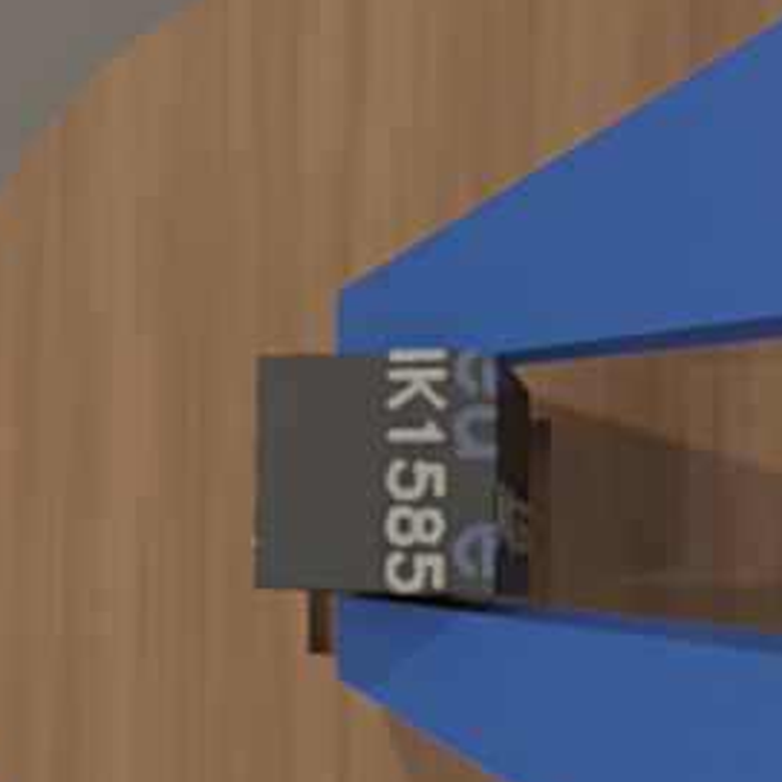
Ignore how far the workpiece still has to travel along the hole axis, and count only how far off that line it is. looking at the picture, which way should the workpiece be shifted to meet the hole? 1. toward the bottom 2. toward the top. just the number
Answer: 1
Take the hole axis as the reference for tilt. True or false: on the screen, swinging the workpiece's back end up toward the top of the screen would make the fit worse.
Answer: True
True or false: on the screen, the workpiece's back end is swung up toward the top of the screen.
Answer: True
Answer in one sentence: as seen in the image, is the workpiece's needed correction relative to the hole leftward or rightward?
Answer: Its needed correction is leftward.
